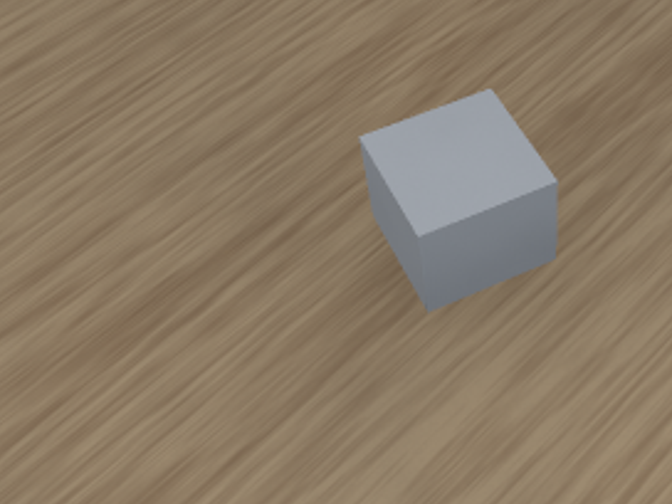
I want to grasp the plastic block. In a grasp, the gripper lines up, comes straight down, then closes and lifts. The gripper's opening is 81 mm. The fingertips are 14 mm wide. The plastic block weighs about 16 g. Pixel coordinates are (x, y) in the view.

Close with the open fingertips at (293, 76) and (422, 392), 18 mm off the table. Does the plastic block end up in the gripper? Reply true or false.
false
